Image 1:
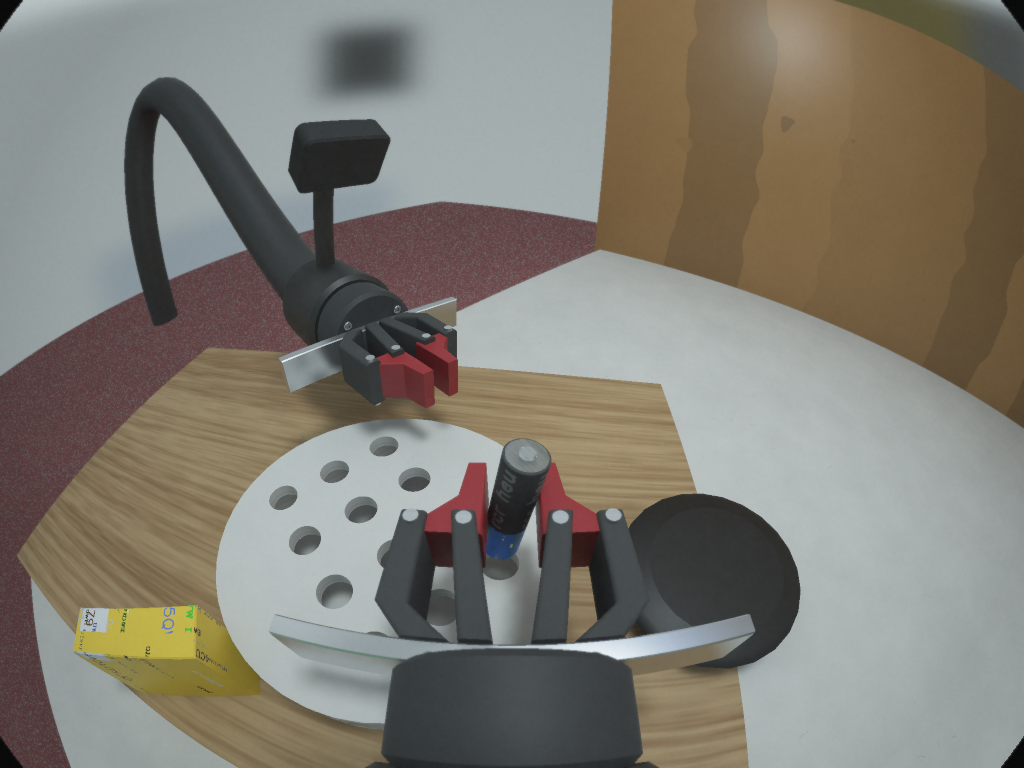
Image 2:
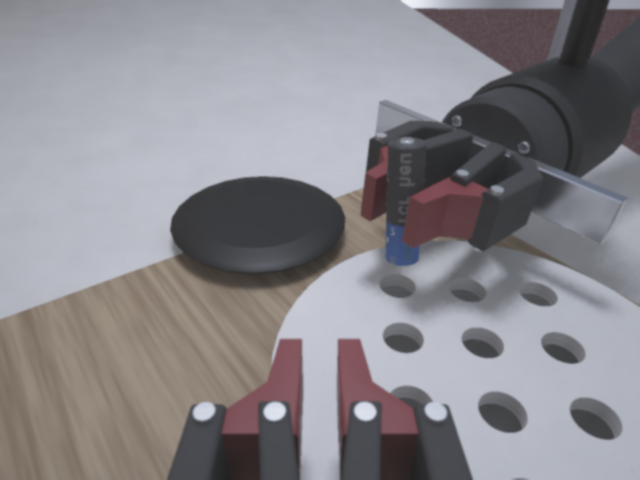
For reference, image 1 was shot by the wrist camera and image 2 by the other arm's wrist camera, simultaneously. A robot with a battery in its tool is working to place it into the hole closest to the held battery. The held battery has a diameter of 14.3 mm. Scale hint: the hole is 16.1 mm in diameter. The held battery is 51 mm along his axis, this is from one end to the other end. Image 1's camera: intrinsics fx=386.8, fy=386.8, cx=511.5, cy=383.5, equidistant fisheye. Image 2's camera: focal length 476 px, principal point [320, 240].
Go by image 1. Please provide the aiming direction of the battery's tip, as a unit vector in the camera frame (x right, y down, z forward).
[-0.18, 0.79, 0.58]
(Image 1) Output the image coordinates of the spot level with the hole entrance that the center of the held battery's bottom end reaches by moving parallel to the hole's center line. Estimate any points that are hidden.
[499, 563]
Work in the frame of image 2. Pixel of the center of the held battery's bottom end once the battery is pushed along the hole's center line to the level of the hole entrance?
[397, 285]
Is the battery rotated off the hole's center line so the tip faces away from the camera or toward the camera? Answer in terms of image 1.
away
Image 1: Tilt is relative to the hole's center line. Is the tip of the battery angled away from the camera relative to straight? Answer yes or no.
yes
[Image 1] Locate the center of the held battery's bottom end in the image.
[499, 543]
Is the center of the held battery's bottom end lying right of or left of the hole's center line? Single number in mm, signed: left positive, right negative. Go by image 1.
0.1
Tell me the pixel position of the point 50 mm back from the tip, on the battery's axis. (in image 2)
[407, 142]
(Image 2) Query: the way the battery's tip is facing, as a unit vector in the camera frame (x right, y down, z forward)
[0.04, 0.88, 0.47]
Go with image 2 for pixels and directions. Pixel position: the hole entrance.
[397, 285]
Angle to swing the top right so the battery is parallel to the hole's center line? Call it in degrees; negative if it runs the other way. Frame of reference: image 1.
-8
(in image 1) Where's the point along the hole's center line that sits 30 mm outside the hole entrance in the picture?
[500, 521]
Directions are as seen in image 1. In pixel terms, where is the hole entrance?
[499, 563]
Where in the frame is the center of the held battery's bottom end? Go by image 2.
[402, 258]
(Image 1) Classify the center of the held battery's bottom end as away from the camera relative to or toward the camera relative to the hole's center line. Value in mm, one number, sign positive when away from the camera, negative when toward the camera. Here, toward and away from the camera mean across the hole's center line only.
0.0
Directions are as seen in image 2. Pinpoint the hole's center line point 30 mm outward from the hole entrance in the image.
[406, 229]
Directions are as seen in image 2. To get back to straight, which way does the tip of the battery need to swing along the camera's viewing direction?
Away from the camera
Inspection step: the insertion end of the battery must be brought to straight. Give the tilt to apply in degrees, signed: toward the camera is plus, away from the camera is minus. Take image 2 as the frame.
-6°
